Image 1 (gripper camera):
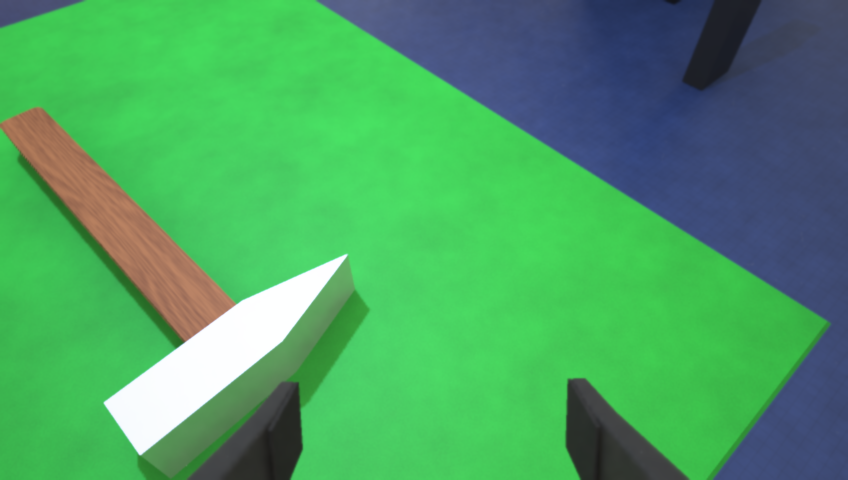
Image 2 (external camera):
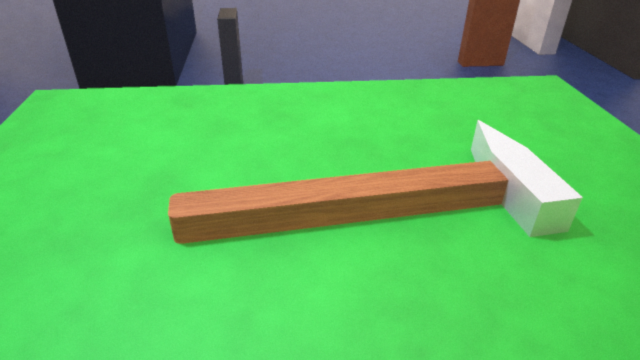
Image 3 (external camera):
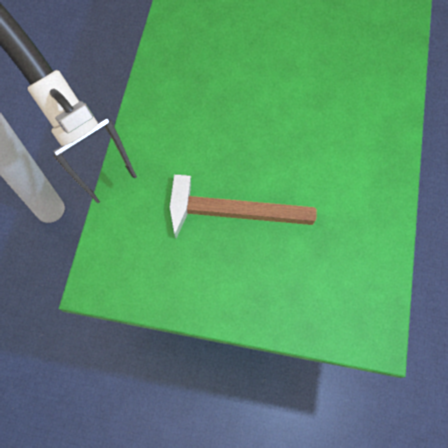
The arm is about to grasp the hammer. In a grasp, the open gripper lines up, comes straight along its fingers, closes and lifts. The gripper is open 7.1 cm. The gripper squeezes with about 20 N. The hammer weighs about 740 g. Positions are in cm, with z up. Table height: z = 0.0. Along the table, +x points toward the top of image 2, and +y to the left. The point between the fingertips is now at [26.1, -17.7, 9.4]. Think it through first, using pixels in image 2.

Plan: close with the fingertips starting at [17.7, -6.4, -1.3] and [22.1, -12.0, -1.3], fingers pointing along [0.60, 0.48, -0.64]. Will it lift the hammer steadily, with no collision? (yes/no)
Open fingertips: [505, 243] and [555, 207]
Their height above the table: -1.3 cm
Way in: a finger hits the table at [548, 255].
Answer: no
